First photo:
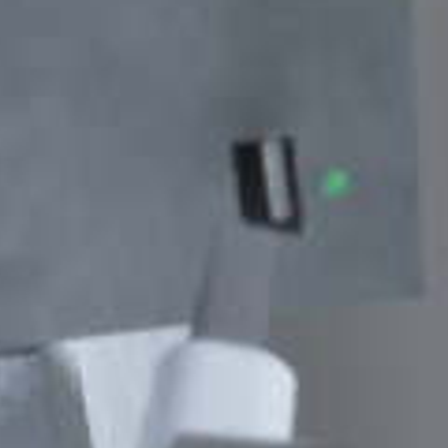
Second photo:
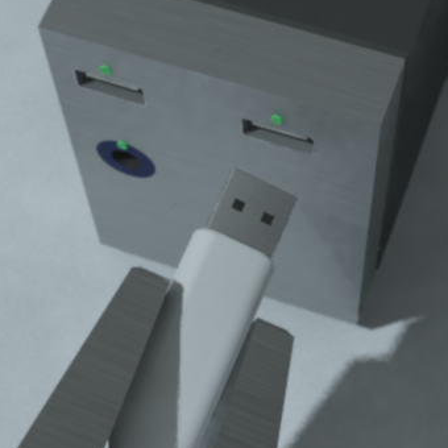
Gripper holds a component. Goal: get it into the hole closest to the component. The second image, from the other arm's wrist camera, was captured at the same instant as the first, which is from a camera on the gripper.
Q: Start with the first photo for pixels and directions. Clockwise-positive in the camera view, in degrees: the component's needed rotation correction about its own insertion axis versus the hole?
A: -17°
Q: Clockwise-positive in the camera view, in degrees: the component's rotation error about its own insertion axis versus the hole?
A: 17°
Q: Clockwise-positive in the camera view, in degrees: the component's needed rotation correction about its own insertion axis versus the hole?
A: -17°
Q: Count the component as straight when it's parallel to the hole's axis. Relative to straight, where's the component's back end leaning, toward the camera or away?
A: It's leaning toward the camera.
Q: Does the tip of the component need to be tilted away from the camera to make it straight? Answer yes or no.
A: no
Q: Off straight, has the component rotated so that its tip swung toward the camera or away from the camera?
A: Away from the camera
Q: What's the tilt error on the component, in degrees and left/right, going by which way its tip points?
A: 10° right
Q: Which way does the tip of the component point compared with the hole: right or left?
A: Right
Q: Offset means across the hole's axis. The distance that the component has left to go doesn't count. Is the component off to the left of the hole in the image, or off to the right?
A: It's off to the left.
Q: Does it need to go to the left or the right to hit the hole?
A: right
